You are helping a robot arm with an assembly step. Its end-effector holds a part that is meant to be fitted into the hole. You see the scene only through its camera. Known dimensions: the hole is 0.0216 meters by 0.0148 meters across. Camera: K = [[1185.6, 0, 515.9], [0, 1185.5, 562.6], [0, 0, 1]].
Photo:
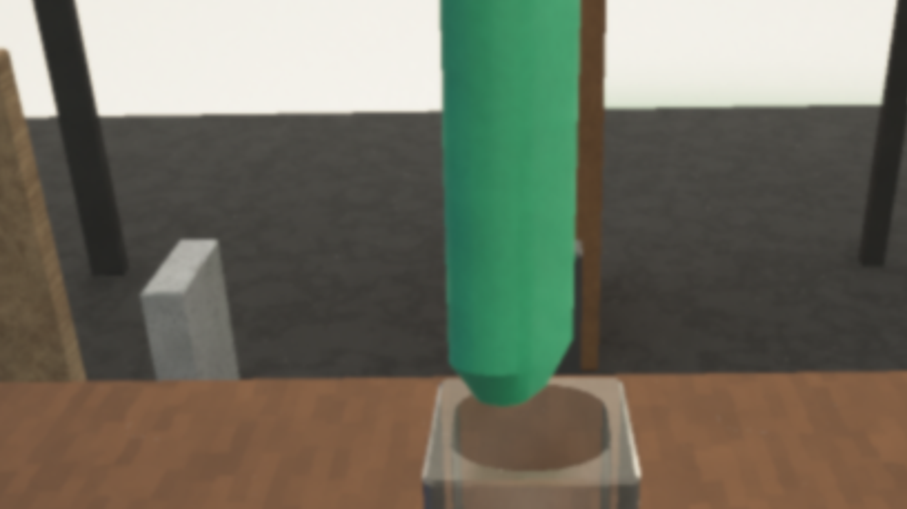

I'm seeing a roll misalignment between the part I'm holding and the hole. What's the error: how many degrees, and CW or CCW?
25° CW
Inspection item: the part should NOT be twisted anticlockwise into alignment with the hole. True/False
False
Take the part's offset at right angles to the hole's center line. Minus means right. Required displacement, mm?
-1.7 mm
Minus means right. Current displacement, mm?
1.7 mm
